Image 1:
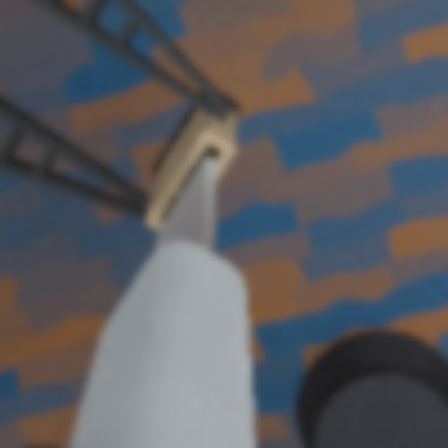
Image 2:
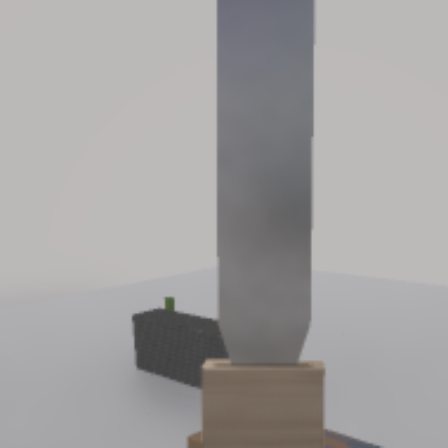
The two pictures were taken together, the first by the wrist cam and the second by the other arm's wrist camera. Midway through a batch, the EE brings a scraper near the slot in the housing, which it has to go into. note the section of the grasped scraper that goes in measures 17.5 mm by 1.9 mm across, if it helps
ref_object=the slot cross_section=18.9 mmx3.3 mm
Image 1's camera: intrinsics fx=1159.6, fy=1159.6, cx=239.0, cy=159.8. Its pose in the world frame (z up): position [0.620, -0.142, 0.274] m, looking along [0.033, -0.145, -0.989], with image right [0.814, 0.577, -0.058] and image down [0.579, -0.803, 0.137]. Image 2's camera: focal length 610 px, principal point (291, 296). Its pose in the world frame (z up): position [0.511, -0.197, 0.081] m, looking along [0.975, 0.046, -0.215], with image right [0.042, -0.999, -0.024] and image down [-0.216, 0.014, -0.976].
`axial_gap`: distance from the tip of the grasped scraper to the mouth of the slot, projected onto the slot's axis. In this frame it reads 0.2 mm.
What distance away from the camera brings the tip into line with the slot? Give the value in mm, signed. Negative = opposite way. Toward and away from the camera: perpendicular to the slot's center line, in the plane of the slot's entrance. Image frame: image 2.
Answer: 0.4
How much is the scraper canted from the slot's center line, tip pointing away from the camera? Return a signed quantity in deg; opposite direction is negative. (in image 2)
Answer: 0
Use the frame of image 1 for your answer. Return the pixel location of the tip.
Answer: (189, 185)
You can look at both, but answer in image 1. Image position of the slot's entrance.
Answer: (190, 186)
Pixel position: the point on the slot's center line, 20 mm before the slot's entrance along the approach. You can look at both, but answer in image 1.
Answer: (188, 212)
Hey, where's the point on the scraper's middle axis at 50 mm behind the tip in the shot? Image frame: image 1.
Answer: (179, 261)
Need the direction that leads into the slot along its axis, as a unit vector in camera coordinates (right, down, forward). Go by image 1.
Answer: [-0.01, -0.22, 0.98]
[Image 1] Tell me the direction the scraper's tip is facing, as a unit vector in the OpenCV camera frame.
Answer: [-0.01, -0.22, 0.98]
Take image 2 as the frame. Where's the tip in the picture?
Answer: (264, 363)
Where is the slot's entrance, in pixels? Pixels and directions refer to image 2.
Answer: (263, 364)
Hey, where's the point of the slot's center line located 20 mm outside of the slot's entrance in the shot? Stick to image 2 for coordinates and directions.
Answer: (264, 260)
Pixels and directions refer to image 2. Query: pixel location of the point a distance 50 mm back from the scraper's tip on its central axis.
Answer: (265, 94)
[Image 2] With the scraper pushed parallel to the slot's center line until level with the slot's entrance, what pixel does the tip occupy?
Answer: (264, 364)
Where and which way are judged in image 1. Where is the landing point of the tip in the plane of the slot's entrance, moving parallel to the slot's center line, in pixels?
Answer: (189, 185)
